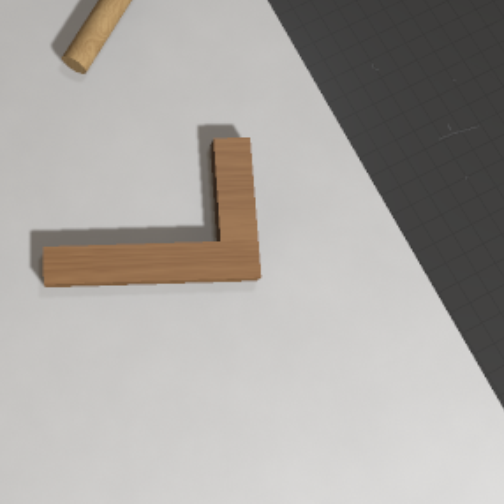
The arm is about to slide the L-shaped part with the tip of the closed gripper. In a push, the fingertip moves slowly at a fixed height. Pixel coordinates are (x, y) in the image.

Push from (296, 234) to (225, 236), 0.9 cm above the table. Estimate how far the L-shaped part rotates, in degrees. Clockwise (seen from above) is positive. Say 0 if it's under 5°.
0
